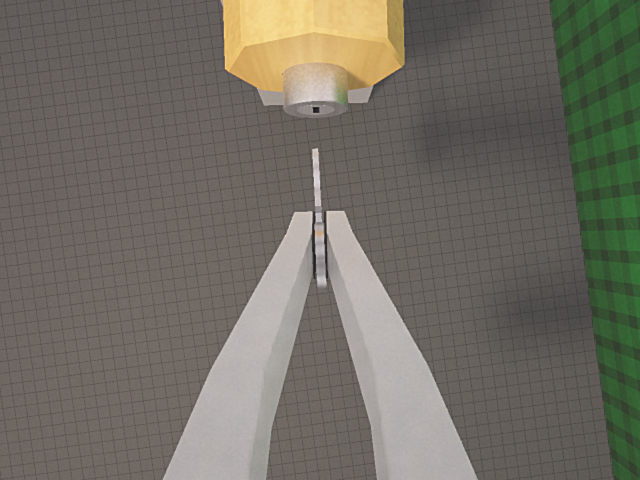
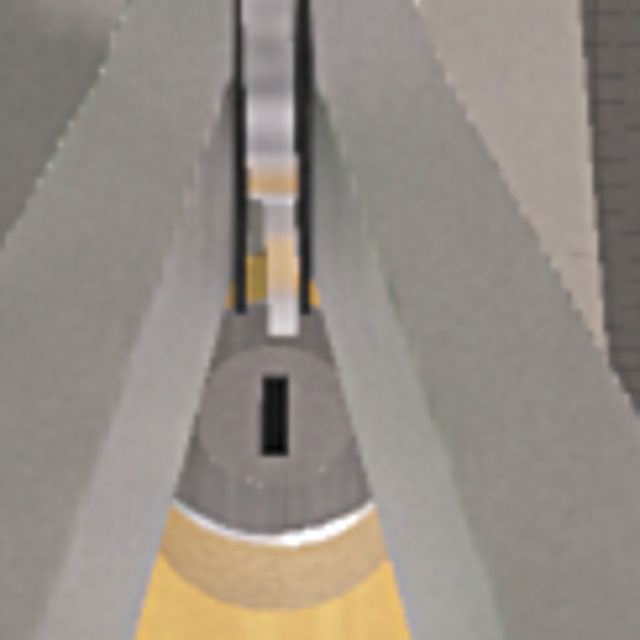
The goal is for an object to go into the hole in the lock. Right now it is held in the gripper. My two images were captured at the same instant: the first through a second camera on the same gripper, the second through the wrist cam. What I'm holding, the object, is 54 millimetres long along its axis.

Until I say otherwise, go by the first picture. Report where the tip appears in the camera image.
[315, 149]

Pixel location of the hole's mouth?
[316, 109]

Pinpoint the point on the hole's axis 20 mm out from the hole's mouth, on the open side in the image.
[317, 163]

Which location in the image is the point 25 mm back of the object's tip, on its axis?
[318, 215]

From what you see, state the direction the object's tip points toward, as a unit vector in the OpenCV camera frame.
[-0.05, -1.00, -0.03]

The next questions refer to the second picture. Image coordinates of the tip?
[283, 324]

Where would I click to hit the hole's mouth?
[275, 414]

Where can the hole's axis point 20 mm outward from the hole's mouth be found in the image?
[275, 290]

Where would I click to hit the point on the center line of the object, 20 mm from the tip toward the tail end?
[278, 178]

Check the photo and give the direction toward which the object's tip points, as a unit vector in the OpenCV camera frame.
[0.03, 0.62, 0.78]

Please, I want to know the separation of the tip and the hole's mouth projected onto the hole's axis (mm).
14.8

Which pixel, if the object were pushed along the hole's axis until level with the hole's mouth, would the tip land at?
[283, 414]

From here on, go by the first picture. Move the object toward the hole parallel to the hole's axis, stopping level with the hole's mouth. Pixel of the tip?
[314, 110]

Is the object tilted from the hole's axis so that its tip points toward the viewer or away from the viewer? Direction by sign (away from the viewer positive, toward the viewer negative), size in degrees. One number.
-1.4

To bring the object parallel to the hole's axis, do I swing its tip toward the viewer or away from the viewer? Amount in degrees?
1.4 degrees away

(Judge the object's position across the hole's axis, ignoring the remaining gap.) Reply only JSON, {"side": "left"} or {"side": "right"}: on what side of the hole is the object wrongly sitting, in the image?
{"side": "left"}

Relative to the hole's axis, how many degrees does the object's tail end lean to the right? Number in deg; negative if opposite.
1.5

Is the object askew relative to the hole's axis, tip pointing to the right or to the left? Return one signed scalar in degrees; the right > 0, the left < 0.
-1.5
